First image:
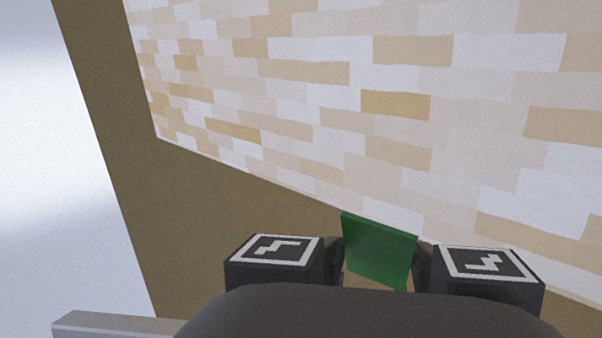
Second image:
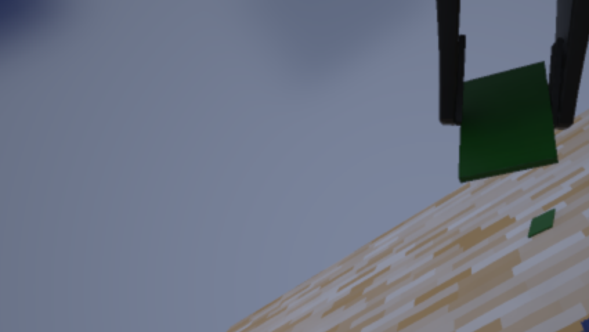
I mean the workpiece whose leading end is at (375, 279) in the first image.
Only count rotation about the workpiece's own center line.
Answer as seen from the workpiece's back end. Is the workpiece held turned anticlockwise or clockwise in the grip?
Clockwise

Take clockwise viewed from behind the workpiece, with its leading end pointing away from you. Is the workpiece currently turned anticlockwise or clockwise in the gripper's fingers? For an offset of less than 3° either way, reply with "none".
Clockwise

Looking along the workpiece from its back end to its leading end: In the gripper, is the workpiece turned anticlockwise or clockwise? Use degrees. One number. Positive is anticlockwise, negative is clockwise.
-18
